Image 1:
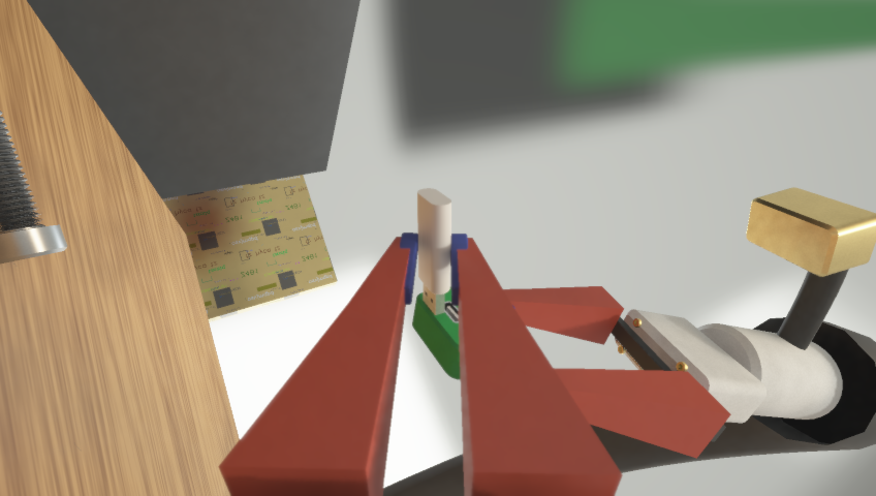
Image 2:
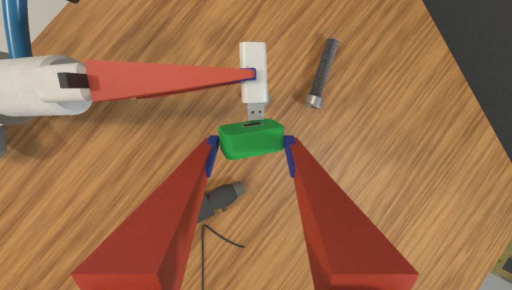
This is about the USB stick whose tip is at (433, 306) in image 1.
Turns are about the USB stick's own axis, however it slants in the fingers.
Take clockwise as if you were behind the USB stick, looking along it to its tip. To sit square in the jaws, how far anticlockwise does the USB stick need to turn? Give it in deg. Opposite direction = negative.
-28

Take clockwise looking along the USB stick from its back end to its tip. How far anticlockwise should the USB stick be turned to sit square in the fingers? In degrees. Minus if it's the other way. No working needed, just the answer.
-28

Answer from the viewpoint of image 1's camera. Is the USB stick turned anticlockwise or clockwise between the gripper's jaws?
anticlockwise

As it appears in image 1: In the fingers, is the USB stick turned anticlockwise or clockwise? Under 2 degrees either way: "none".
anticlockwise
